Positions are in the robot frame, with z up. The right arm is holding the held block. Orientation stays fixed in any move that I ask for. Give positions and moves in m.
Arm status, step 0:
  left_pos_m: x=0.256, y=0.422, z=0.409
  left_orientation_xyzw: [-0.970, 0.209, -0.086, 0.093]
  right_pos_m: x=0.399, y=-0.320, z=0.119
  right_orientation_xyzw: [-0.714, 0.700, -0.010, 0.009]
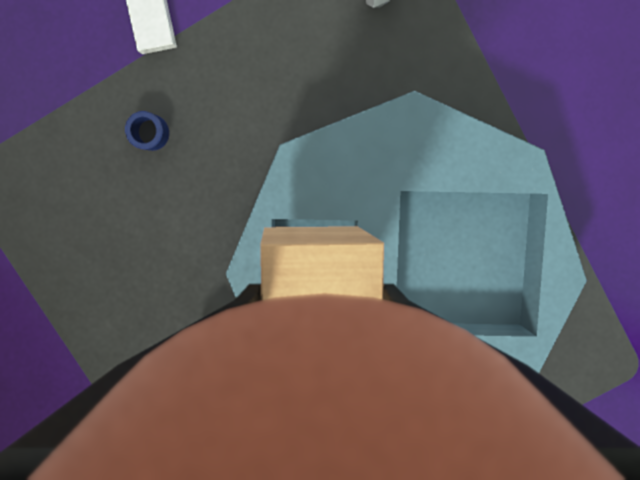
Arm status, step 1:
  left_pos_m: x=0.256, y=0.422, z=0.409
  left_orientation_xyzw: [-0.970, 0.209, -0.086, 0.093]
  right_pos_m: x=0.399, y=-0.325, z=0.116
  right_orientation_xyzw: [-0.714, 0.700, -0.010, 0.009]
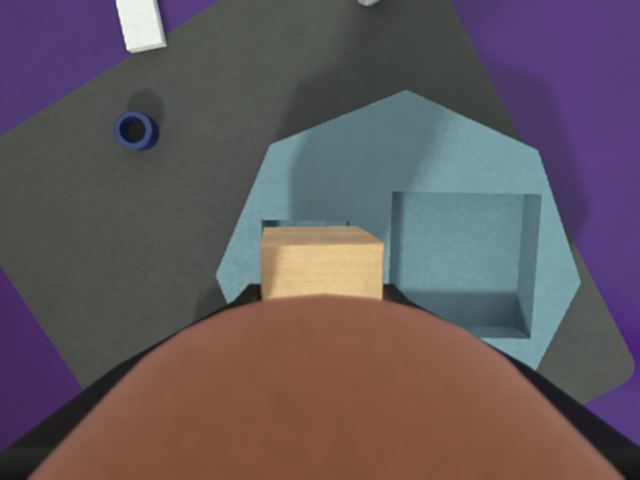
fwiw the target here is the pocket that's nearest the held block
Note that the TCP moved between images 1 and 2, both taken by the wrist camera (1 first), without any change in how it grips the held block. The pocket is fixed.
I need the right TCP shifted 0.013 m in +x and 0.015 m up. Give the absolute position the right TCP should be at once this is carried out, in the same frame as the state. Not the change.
x=0.412, y=-0.325, z=0.131
